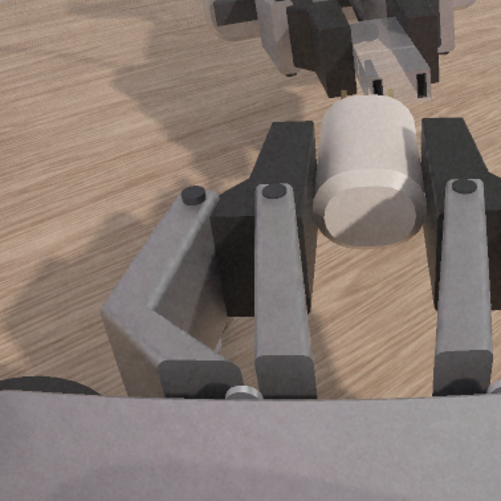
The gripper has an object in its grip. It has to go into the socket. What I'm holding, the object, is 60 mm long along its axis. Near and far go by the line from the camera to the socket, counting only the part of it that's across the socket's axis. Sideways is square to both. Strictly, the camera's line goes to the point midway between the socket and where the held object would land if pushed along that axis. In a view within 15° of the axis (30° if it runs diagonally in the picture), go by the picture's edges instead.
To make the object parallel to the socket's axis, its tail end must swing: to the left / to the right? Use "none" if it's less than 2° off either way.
right
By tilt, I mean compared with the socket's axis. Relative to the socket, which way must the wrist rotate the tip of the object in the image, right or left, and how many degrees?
Left, 8 degrees
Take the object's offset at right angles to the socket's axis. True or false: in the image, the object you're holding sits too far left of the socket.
True
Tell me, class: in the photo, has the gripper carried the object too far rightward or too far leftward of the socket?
It has carried it too far leftward.
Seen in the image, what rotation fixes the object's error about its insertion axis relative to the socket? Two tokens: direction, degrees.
anticlockwise 4
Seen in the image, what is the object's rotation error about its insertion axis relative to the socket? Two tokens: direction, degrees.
clockwise 4
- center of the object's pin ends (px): (367, 99)
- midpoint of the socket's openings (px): (400, 88)
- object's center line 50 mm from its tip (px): (369, 192)
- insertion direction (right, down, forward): [-0.17, -0.50, 0.85]
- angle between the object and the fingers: 0°
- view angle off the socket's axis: 25°
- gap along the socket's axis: 3.0 mm
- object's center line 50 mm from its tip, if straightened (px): (404, 188)
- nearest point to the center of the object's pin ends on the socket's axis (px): (402, 92)
